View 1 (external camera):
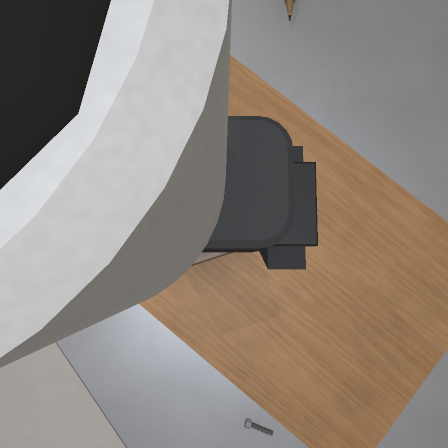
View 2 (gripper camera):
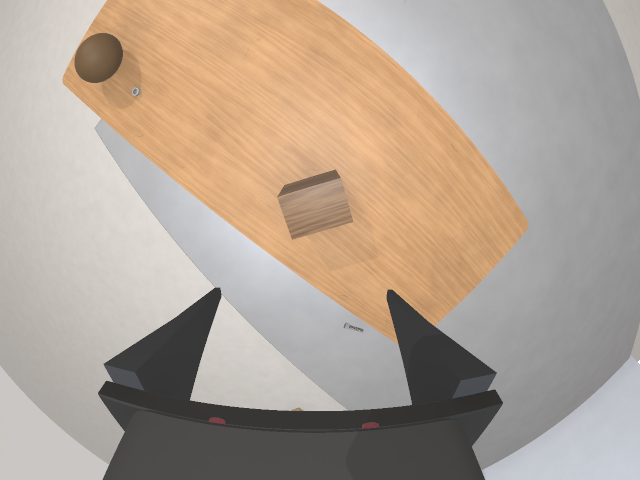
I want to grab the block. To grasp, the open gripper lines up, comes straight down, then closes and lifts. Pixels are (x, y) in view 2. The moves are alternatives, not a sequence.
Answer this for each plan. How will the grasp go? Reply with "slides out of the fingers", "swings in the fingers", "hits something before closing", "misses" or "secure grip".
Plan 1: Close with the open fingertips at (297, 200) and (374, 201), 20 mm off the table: hits something before closing
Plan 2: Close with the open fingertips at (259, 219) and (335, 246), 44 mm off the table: slides out of the fingers
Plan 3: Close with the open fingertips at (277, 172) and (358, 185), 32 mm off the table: slides out of the fingers
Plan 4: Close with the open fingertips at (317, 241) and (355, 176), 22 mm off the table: slides out of the fingers
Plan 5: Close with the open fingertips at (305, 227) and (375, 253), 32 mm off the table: hits something before closing
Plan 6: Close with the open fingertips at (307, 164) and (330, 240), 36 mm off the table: secure grip
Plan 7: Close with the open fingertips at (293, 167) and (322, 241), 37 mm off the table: secure grip
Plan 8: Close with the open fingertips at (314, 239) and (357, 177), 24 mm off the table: slides out of the fingers
